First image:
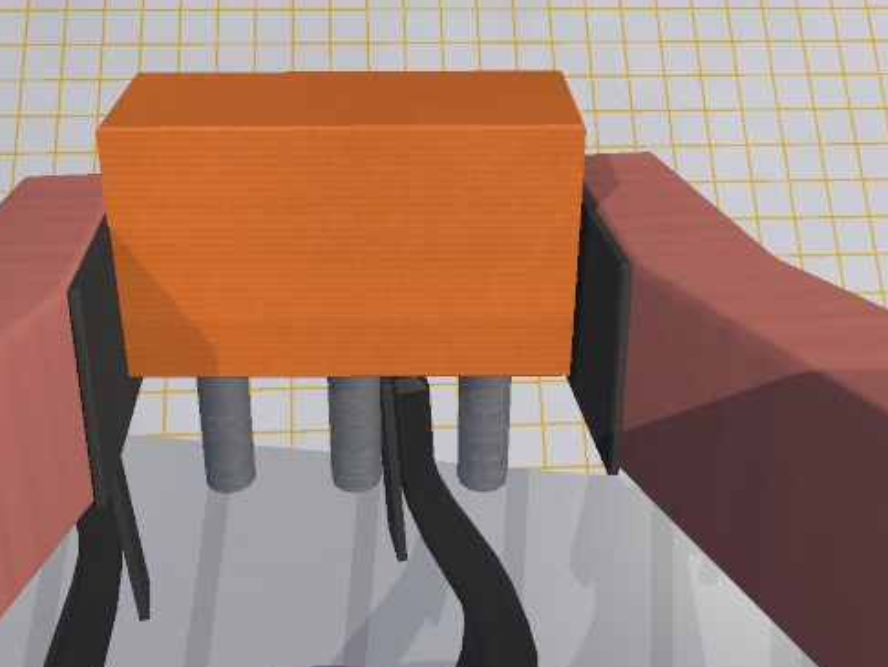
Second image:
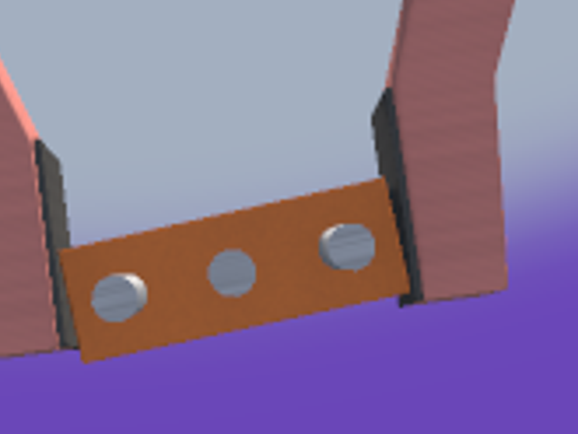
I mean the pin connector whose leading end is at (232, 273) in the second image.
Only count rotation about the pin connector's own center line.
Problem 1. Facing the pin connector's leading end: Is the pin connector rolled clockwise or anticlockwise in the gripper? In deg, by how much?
Anticlockwise, 4.9 degrees
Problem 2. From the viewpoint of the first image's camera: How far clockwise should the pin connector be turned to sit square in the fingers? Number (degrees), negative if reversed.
-4.9
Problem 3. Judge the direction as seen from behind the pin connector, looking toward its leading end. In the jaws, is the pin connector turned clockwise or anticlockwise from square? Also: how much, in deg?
Clockwise, 4.9 degrees
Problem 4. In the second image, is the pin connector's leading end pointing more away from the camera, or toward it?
Toward
